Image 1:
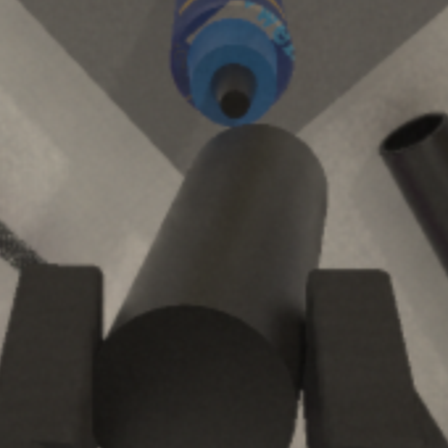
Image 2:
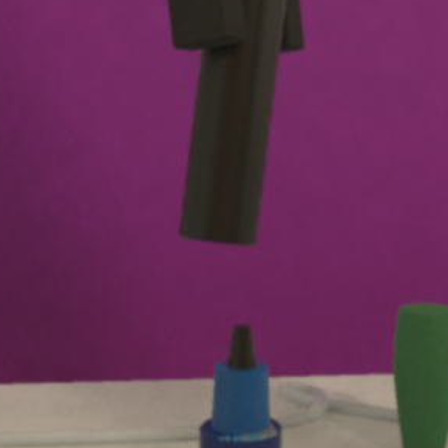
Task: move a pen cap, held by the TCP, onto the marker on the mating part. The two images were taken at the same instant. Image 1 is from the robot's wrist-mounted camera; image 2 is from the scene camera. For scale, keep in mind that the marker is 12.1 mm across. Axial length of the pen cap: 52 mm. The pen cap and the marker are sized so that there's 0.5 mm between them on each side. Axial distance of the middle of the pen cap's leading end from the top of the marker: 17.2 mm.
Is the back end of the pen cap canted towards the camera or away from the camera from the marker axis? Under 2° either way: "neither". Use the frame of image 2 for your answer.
Away
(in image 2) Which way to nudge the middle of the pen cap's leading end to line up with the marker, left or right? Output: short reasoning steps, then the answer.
Leading end at (217, 241), marker at (242, 326)
Gap along the axis ≈ 17.2 mm
Pushed straight on, it lands at (216, 325)
Its miss has a component of 26.1 px left
Scale that way ≈ 4.97 px/mm
Offset = 26.1 / 4.97 = 5.3 mm
Final answer: Right
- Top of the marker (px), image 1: (234, 104)
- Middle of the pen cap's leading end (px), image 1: (257, 191)
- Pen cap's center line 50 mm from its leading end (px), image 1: (194, 391)
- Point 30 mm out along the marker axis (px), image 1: (240, 189)
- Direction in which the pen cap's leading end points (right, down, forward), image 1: [0.14, -0.16, 0.98]
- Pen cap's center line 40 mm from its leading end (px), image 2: (241, 42)
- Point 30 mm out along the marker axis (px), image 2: (244, 178)
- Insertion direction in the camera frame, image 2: [-0.03, 0.99, 0.10]
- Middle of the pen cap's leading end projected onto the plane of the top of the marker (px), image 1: (252, 142)
